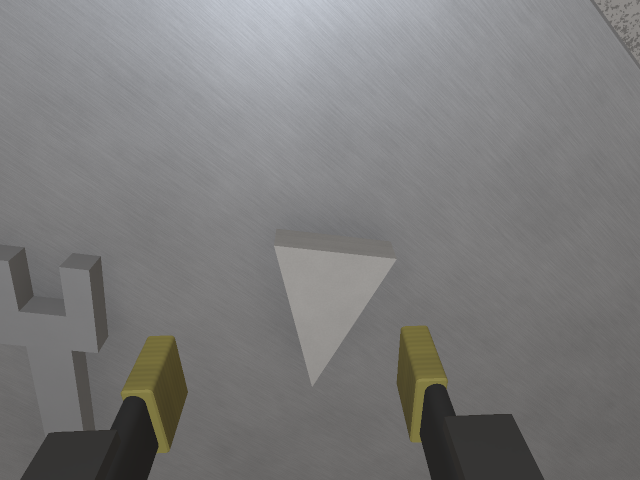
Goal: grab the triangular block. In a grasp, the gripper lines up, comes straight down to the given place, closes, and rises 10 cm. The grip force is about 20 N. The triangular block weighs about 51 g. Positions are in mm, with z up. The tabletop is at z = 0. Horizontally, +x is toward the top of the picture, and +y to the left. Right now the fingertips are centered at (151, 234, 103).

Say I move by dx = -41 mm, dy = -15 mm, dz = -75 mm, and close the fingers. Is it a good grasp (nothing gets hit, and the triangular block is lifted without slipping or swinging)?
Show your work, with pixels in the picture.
Open fingertips: (259, 319) and (392, 314)
Their height above the table: 29 mm
Way in: clear.
Between the pads: nothing. They close 10 mm short of it.
Answer: No
